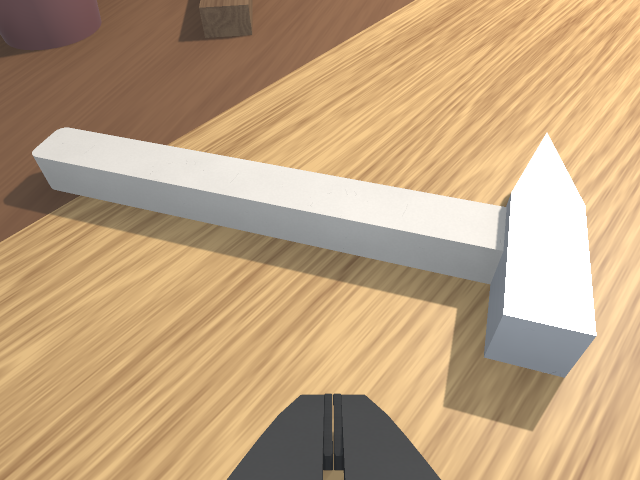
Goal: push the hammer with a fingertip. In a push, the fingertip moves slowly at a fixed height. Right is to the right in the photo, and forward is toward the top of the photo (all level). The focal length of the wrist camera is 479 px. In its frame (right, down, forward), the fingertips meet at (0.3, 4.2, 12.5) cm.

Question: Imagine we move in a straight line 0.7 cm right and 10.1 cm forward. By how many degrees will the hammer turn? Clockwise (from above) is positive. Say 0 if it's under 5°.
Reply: 34
